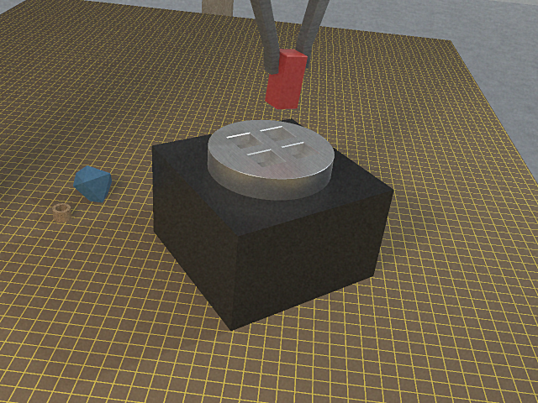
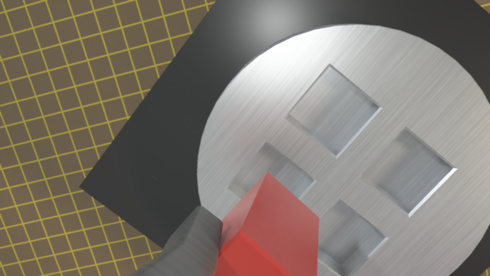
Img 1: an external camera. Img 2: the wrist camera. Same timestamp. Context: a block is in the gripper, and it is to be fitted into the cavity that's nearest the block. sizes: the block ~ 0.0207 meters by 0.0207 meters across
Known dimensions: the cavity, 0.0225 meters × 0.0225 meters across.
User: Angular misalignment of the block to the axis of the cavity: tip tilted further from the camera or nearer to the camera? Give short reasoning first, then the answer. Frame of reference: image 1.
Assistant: If it were straight, the block would be seen about 67° from end-on
It's seen about 72° from end-on
Its back end leans 72 - 67 = 5° further from the camera, so its tip points nearer to the camera
Final answer: Nearer
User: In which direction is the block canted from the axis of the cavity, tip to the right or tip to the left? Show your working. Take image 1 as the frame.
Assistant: Tip at (280, 105)
30 mm back along its center line: (287, 71)
If it were straight, that would be at (284, 72)
The difference has a component of 2.7 px to the right
At about 1.19 px/mm, that's 2.7 / 1.19 = 2.3 mm
Its back end leans asin(2.3 / 30) = 4° that way, so its tip points to the left
Final answer: Left
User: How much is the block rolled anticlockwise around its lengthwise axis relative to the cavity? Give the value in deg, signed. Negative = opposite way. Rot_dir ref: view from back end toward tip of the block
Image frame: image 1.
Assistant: -2
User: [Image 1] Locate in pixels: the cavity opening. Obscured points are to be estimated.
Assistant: (278, 133)
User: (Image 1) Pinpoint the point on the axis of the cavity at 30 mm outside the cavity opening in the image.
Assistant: (281, 102)
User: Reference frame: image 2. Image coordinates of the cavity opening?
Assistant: (270, 185)
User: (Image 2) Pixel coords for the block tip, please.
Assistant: (270, 217)
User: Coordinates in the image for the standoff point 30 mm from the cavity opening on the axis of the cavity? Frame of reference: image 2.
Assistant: (268, 219)
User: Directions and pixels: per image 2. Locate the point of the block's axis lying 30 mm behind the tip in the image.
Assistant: (256, 261)
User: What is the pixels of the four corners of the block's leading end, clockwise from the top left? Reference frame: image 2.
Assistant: (267, 173), (315, 216), (273, 258), (227, 217)
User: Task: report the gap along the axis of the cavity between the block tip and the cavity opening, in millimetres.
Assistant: 27.2 mm
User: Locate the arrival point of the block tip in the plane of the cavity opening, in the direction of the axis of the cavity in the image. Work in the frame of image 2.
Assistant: (271, 186)
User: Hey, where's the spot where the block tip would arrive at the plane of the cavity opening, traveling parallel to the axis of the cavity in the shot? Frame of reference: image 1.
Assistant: (277, 133)
